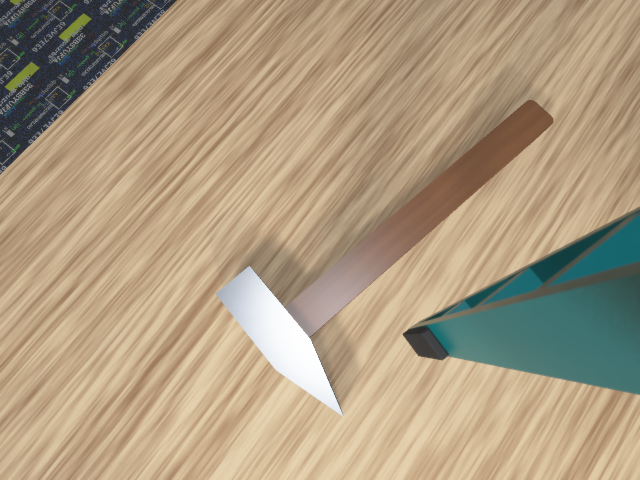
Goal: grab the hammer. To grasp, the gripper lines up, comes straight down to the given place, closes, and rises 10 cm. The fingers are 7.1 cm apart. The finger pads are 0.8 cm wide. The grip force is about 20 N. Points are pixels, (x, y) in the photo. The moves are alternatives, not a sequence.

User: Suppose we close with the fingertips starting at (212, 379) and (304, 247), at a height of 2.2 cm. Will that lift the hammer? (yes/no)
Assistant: no

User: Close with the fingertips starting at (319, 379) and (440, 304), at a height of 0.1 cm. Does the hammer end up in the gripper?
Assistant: No.

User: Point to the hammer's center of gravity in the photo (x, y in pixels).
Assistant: (297, 316)

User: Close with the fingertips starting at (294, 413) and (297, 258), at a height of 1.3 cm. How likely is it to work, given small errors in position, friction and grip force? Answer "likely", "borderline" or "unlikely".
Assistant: borderline

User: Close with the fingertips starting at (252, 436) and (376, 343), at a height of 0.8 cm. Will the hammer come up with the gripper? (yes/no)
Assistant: yes

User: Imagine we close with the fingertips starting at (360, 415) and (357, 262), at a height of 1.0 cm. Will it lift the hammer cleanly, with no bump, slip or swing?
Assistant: No.
